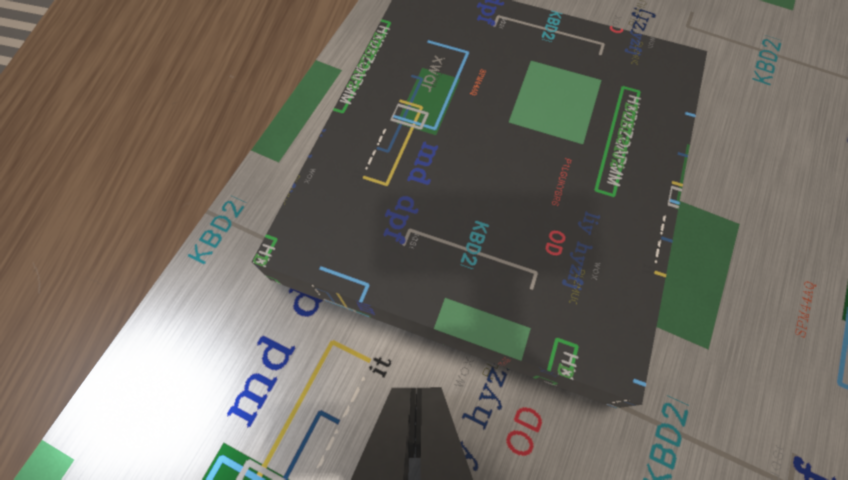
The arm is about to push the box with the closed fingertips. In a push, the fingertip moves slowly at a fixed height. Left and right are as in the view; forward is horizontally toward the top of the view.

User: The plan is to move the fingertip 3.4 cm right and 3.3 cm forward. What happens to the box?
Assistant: It slides, and turns counterclockwise by about 10° (seen from above).

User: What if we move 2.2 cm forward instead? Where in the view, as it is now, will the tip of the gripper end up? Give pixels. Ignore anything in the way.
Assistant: [417, 326]

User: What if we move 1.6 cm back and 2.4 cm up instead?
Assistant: [414, 446]

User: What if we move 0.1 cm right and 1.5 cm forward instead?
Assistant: [420, 347]

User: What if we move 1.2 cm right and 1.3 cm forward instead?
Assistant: [452, 353]
